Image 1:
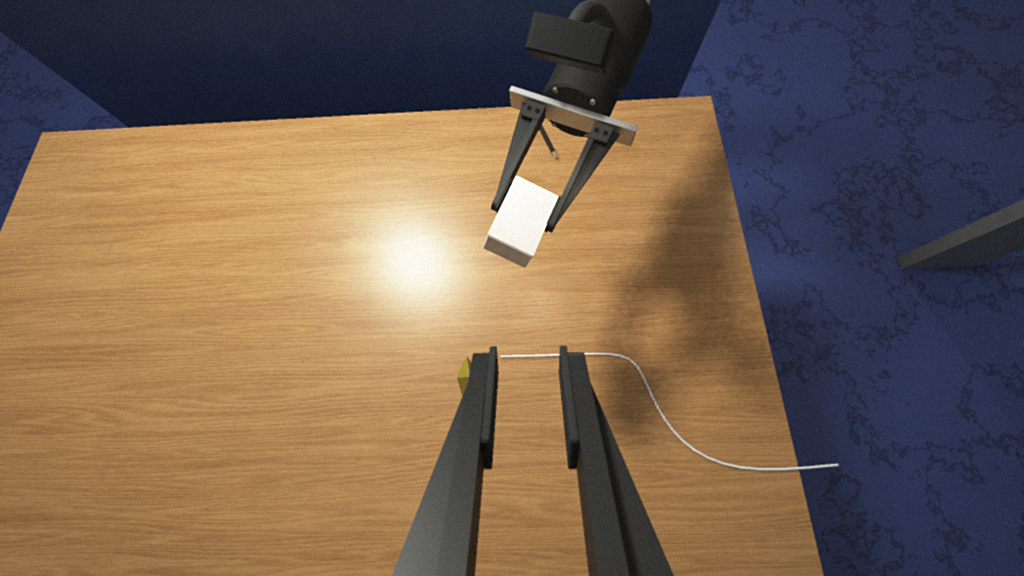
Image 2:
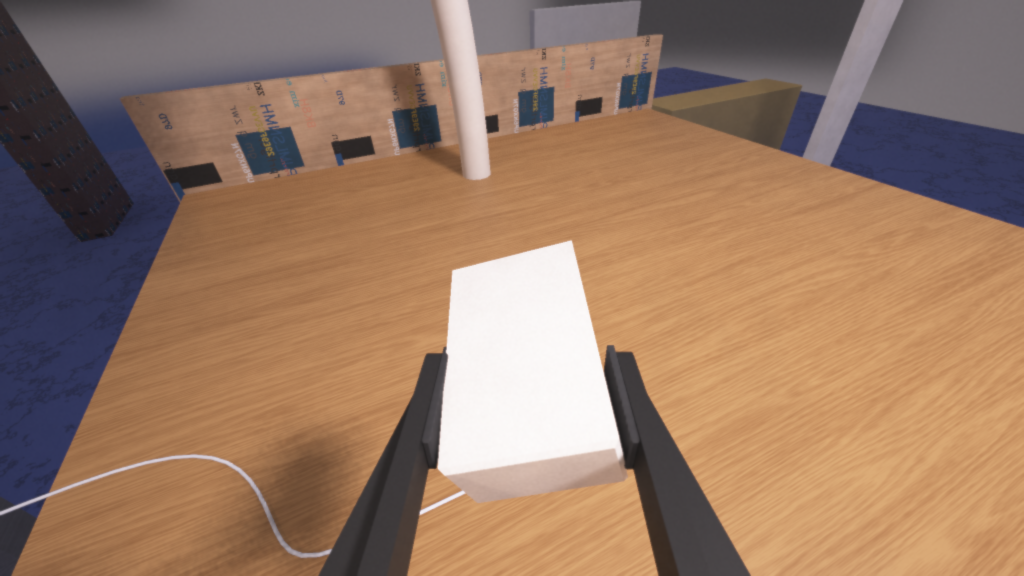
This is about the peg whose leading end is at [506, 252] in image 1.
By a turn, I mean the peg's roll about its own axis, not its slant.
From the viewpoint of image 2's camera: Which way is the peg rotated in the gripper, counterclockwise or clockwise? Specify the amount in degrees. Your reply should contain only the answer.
14° counterclockwise

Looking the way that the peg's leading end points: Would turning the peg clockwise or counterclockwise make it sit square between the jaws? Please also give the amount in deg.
14° clockwise

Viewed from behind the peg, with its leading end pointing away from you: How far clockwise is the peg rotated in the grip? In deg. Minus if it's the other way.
-14
